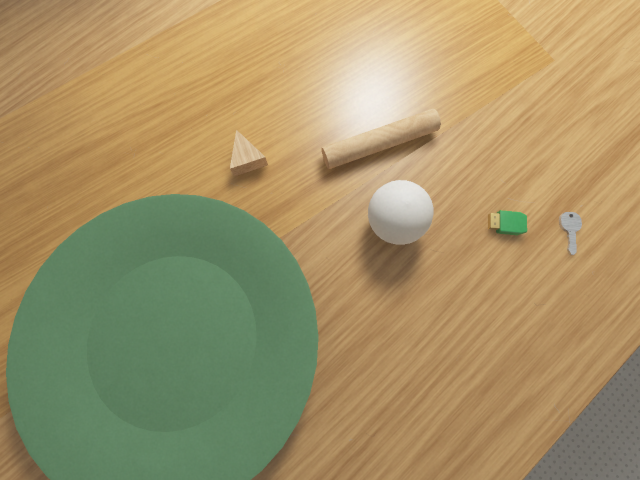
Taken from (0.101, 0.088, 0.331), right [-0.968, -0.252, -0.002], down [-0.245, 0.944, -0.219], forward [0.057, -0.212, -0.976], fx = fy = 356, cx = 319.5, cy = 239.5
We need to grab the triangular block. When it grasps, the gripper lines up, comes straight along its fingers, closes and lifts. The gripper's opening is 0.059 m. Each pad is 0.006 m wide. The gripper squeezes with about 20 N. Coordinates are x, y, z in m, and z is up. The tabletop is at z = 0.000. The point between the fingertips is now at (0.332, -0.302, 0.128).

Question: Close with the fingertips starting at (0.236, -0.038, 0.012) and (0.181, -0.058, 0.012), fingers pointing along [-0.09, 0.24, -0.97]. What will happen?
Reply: It's held firmly, and lifts cleanly.
